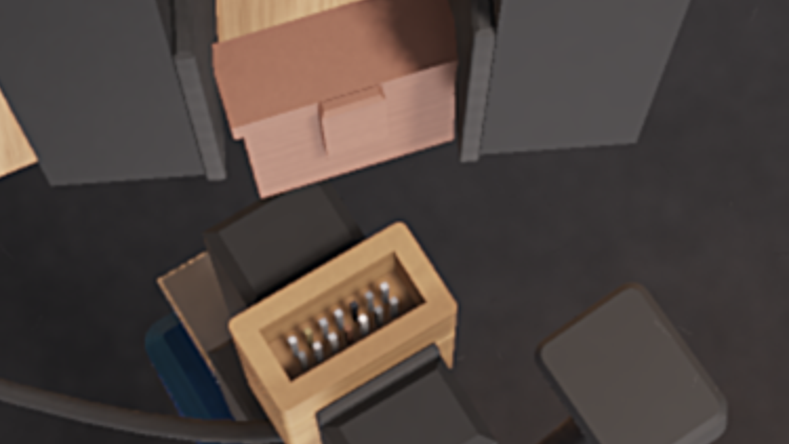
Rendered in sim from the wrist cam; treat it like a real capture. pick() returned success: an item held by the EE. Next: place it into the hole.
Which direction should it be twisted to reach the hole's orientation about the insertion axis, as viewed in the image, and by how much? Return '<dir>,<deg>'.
counterclockwise,14
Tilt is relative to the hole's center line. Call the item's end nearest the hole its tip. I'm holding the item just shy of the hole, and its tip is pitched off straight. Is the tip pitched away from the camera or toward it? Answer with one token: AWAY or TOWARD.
AWAY
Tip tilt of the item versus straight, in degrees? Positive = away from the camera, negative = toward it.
+2°
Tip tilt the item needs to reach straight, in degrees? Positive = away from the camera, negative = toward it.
-2°
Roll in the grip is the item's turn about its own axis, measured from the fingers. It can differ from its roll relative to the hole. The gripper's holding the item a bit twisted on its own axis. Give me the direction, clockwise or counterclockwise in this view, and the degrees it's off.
Counterclockwise, 13°
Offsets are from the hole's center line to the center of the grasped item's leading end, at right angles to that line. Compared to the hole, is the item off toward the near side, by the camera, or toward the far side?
Toward the far side, 1.7 mm.
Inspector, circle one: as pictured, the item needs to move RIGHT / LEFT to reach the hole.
Left
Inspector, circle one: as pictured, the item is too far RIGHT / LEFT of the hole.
Right
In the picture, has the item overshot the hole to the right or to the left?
It has overshot to the right.
